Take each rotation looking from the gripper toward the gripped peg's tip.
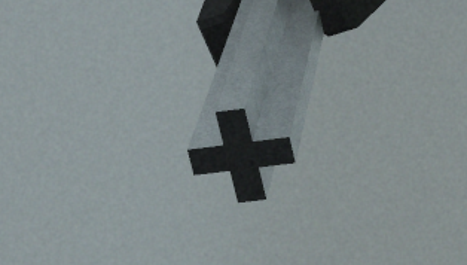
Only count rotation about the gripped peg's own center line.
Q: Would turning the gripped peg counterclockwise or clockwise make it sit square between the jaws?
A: clockwise
